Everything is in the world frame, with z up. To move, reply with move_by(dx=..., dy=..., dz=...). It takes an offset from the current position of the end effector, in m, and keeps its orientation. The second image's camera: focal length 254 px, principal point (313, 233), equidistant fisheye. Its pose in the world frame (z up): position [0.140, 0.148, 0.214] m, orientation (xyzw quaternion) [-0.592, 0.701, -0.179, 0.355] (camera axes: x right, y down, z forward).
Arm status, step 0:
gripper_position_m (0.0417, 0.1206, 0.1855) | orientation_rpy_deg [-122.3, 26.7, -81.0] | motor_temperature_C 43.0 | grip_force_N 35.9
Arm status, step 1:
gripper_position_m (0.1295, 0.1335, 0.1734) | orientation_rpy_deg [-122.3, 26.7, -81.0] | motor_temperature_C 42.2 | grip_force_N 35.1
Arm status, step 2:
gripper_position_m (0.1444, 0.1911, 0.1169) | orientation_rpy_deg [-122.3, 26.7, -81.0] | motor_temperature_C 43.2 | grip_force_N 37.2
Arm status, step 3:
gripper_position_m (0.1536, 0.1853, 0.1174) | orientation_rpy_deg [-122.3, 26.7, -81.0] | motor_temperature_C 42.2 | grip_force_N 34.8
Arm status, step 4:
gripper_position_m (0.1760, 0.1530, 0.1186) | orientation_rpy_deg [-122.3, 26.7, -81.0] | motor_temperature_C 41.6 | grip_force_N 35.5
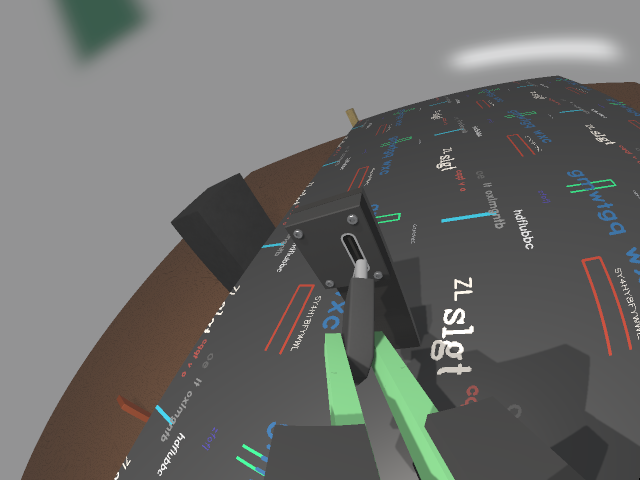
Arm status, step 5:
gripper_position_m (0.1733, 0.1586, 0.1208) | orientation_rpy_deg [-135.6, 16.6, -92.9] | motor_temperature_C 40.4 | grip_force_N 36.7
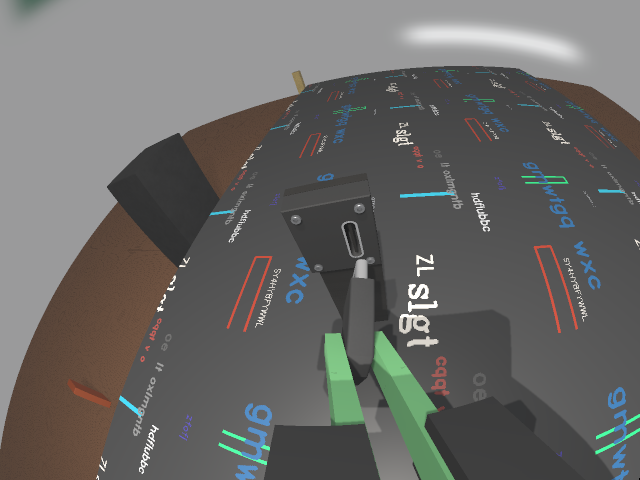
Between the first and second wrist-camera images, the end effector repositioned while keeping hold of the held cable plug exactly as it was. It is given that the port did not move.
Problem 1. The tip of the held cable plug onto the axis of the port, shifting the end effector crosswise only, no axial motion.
move_by(dx=0.0001, dy=0.0012, dz=0.0003)
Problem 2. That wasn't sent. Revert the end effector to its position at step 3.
move_by(dx=-0.0197, dy=0.0267, dz=-0.0034)
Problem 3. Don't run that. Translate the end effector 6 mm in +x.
move_by(dx=0.0060, dy=0.0000, dz=0.0000)
